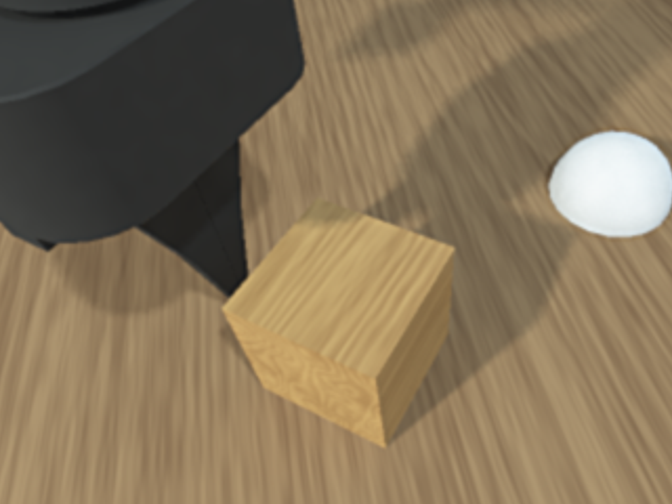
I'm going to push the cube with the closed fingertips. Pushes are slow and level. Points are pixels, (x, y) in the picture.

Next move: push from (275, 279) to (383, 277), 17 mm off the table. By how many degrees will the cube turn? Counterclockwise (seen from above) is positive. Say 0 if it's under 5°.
-32
